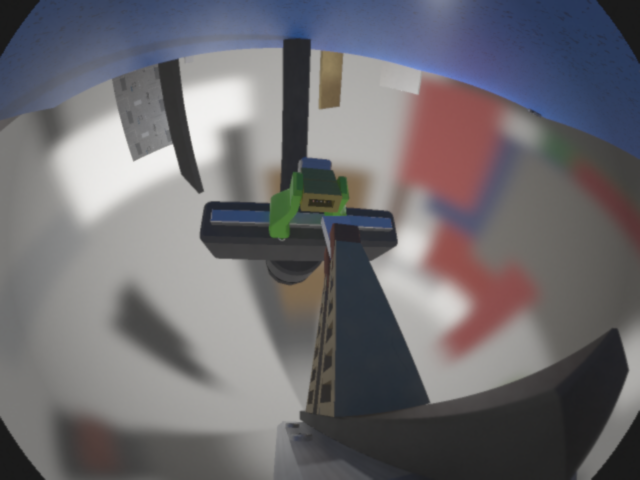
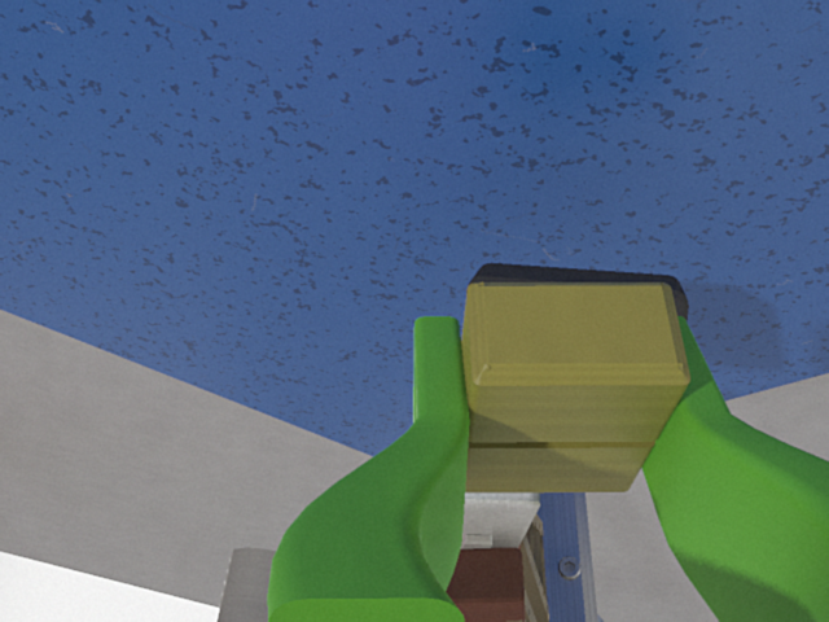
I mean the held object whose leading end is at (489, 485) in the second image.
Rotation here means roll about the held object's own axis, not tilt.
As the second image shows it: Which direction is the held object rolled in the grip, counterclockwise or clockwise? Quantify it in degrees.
0 deg
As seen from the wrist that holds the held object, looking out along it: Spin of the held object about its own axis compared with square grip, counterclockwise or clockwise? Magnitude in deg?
0 deg
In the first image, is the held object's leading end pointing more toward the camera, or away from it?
away
